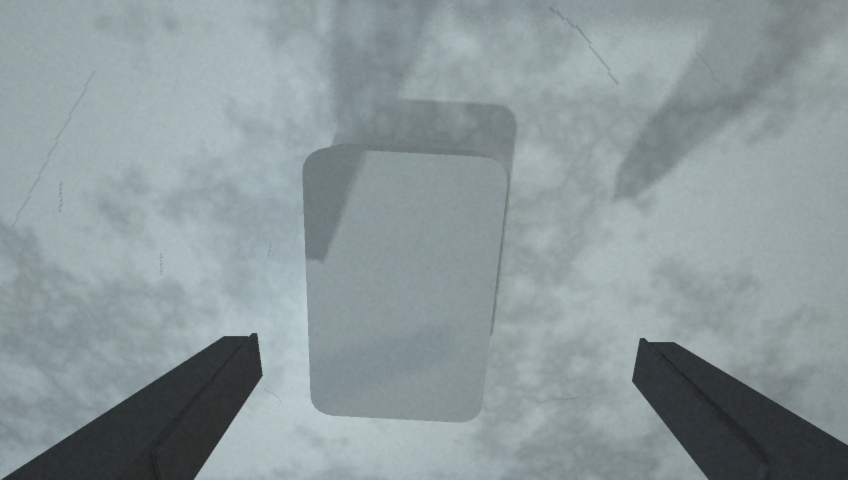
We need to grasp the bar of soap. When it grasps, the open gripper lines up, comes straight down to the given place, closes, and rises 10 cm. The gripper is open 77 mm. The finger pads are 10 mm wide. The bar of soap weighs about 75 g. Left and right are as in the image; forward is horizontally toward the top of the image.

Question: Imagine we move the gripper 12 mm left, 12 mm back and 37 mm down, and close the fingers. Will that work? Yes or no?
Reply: Yes

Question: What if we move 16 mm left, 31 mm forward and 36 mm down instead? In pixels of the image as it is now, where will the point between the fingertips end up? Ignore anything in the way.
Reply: [383, 181]

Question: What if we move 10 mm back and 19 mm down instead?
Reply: [443, 347]

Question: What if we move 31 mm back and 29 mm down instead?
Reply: [442, 392]

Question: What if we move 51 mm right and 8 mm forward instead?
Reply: [705, 323]
